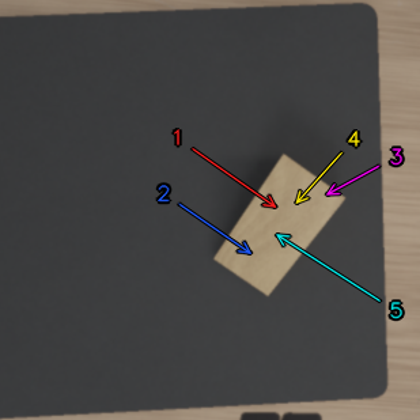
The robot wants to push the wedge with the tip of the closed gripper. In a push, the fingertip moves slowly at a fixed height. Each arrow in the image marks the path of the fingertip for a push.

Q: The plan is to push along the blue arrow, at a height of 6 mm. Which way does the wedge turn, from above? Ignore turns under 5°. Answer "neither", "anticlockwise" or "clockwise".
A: anticlockwise
